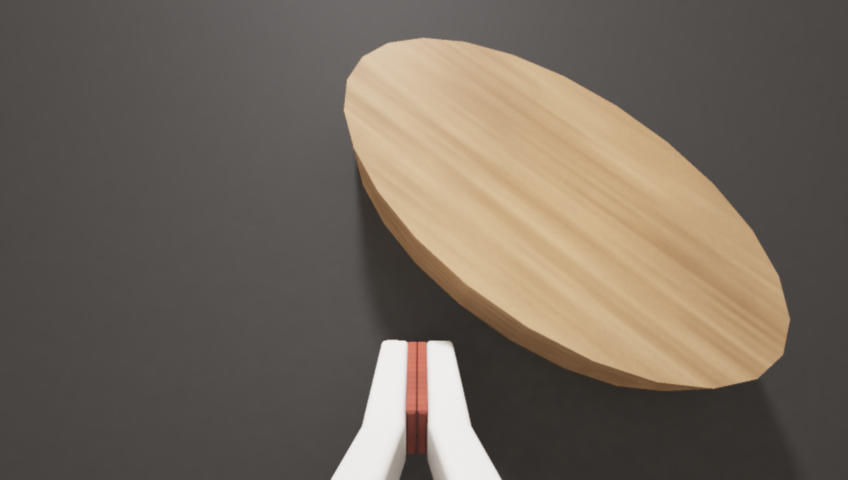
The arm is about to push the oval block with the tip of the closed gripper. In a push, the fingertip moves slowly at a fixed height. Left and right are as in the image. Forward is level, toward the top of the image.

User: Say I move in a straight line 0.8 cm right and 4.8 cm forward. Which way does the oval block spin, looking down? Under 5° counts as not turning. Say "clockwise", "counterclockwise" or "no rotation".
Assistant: clockwise

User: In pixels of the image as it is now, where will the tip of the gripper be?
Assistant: (444, 195)

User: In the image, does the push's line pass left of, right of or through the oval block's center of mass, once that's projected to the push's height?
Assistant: Left of it
